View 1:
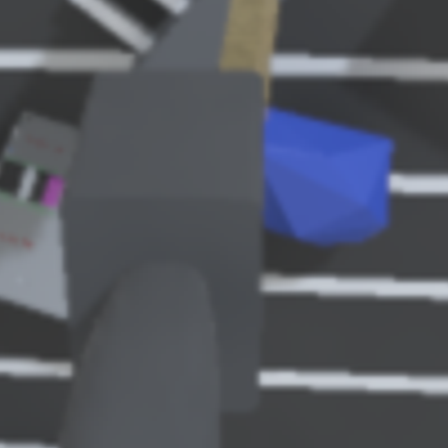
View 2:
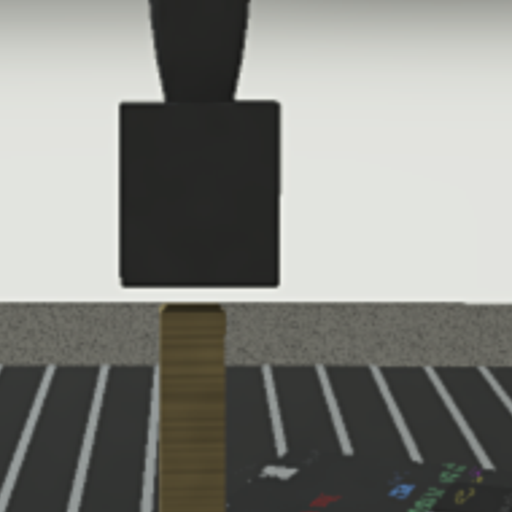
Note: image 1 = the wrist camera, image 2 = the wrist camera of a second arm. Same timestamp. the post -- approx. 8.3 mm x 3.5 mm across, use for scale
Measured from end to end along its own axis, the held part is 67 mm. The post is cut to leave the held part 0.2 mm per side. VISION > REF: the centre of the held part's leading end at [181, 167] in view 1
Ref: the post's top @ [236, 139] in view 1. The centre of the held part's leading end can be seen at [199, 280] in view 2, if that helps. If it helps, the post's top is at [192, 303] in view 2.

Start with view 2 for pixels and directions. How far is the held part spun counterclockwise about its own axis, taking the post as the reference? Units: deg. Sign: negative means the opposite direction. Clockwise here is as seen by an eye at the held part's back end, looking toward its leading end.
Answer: -5
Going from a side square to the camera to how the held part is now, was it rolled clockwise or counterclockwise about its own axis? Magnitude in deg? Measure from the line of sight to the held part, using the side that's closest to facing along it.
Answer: 0°
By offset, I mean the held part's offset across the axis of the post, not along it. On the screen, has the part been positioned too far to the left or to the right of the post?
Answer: It has been positioned too far to the right.
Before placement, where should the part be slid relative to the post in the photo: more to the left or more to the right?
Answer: It should be slid more to the left.
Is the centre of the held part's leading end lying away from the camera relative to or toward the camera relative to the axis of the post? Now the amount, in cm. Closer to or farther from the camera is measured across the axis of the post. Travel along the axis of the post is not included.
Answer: Toward, 0.5 cm
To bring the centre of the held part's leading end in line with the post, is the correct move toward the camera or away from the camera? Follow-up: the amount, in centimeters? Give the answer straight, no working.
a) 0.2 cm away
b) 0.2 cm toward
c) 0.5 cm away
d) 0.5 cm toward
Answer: c
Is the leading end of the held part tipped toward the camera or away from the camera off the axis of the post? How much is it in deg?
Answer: Toward, 2°
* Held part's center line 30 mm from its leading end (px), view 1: [154, 373]
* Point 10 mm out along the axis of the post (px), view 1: [228, 195]
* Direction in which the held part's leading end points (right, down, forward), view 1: [0.06, -0.57, 0.82]
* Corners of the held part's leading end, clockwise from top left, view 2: [123, 272], [275, 272], [280, 288], [118, 288]
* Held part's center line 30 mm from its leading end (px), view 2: [199, 36]
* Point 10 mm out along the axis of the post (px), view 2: [192, 225]
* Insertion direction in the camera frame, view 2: [0.00, 0.99, 0.16]
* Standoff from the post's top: 0.4 cm
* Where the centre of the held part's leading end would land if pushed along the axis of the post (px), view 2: [199, 310]
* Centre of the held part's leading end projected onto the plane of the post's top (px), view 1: [185, 147]
